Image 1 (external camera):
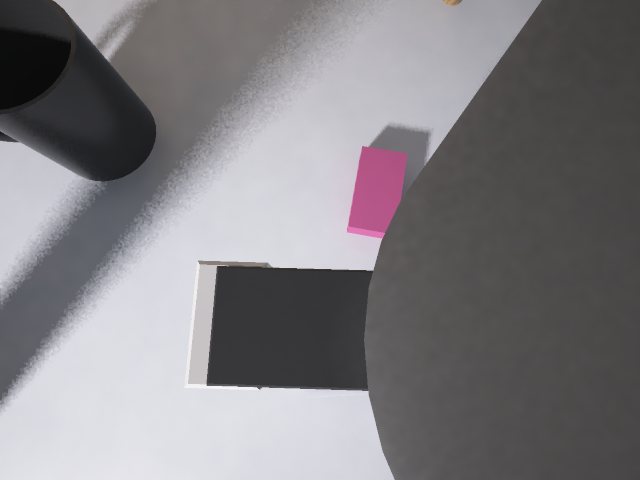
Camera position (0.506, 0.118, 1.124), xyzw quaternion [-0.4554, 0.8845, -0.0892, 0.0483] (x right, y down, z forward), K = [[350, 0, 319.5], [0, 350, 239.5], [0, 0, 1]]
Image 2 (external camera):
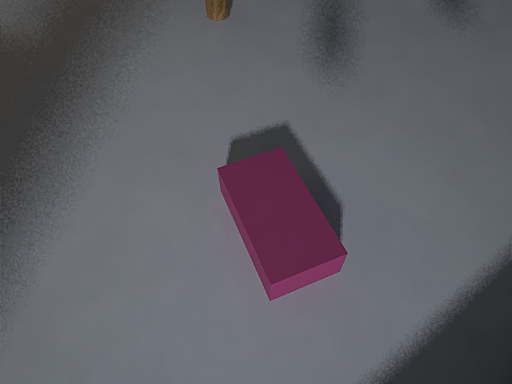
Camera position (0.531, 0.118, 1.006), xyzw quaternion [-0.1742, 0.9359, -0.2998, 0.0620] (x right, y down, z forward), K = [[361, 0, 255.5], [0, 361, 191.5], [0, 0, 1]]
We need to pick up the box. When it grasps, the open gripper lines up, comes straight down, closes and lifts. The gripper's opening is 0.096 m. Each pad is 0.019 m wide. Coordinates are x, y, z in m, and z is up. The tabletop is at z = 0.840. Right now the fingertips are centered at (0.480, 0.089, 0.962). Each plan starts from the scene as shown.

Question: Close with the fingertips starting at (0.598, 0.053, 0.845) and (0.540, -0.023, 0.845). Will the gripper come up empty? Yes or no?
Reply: No

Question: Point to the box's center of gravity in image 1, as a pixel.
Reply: (376, 193)

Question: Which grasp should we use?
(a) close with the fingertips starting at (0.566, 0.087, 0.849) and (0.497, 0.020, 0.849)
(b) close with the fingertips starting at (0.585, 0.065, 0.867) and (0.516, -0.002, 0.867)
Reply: (a)

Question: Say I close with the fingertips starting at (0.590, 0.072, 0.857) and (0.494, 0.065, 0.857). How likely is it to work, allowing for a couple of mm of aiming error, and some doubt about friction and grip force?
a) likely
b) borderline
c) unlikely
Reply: c

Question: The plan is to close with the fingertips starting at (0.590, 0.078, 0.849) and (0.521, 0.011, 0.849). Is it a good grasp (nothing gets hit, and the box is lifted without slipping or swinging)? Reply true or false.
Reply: true

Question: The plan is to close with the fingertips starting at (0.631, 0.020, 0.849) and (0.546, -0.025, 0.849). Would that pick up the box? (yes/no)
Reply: no

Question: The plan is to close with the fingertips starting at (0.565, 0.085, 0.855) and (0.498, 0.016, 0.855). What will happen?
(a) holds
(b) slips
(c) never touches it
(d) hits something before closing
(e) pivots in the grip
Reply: a

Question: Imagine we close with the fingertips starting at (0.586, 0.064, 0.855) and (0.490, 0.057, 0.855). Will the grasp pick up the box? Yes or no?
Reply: No
